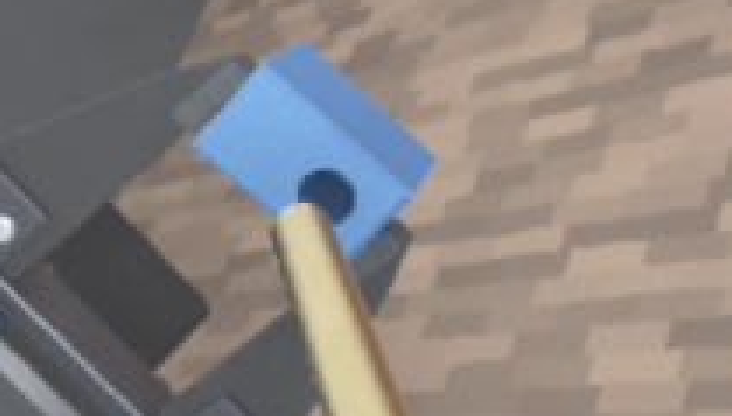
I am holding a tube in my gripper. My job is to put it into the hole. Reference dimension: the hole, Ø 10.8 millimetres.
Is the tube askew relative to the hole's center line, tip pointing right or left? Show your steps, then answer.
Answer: Tip at (301, 231)
50 mm back along its center line: (356, 387)
If it were straight, that would be at (205, 344)
The difference has a component of 138.4 px right
At about 7.69 px/mm, that's 138.4 / 7.69 = 18.0 mm
Its back end leans asin(18.0 / 50) = 21° that way, so its tip points left
So: left

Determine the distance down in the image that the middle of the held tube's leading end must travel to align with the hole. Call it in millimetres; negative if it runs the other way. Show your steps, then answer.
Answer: Tip at (301, 231), hole at (326, 198)
Gap along the axis ≈ 25.7 mm
Pushed straight in, it lands at (336, 190)
Its miss has a component of 7.2 px up in the image
Scale that way ≈ 5.24 px/mm
Offset = 7.2 / 5.24 = 1.4 mm
So: 1.4

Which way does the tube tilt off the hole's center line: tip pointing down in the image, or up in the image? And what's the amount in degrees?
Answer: up, 9°
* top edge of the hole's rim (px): (324, 169)
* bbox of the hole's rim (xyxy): [297, 170, 355, 225]
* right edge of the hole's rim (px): (355, 198)
